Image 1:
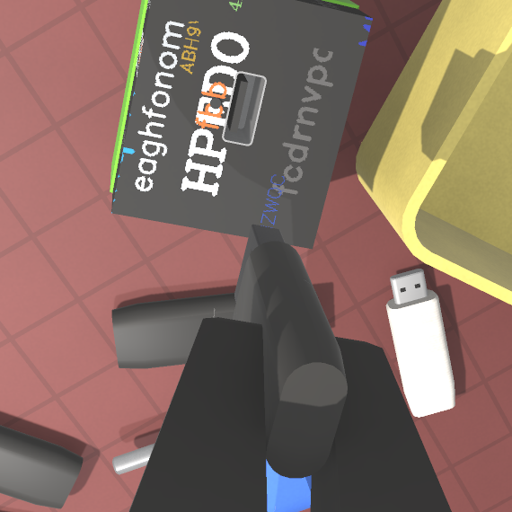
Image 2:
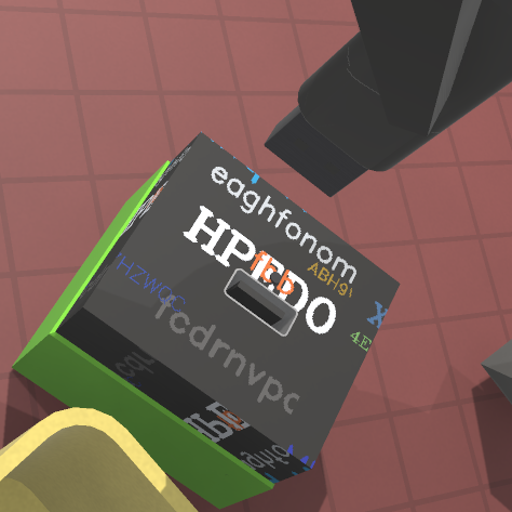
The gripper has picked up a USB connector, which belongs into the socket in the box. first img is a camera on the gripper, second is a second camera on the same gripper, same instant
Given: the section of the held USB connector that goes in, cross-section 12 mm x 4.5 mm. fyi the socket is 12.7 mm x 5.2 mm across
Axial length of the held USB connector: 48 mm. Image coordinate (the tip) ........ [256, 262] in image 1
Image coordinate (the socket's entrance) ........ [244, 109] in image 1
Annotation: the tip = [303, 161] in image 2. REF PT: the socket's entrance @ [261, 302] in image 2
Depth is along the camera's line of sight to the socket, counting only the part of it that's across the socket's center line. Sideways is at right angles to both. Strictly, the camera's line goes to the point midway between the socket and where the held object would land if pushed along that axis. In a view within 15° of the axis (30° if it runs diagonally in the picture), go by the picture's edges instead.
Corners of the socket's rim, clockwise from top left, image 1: [237, 72], [265, 78], [250, 144], [223, 139]
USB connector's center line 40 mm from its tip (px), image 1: [295, 386]
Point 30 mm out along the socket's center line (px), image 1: [263, 151]
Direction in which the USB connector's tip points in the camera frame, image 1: [-0.14, -0.37, 0.92]
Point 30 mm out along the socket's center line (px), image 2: [351, 242]
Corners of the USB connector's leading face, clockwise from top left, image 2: [276, 123], [342, 176], [330, 198], [262, 146]
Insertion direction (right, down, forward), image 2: [-0.51, 0.38, 0.77]
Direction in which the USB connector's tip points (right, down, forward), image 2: [-0.51, 0.38, 0.77]
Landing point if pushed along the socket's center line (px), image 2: [188, 255]
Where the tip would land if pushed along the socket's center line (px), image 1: [232, 185]
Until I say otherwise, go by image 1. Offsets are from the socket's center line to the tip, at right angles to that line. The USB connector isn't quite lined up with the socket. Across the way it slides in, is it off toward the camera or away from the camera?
away
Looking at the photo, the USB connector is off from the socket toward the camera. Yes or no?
No
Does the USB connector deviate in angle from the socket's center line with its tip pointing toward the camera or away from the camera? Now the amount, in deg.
Away, 0.2°
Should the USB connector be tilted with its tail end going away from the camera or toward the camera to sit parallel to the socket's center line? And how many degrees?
Away, 0.2°
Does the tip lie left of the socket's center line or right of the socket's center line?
Left
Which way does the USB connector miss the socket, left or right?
left
